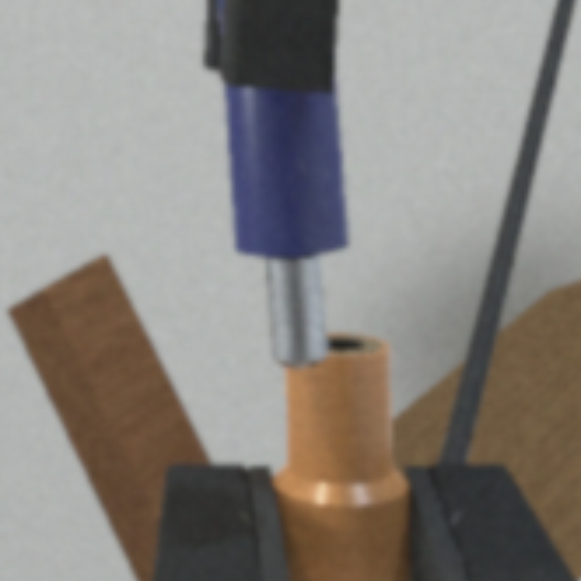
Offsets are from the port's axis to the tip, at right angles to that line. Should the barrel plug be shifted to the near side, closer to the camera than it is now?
No
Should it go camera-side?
No.
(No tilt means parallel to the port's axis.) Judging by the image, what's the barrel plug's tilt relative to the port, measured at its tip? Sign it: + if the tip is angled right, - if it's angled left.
3°
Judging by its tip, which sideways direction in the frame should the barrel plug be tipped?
Left
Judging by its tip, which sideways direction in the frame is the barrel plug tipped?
Right
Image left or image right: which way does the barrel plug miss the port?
Image left
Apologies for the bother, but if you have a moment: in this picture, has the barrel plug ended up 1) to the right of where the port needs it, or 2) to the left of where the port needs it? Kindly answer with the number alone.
2
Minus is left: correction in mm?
3.8 mm
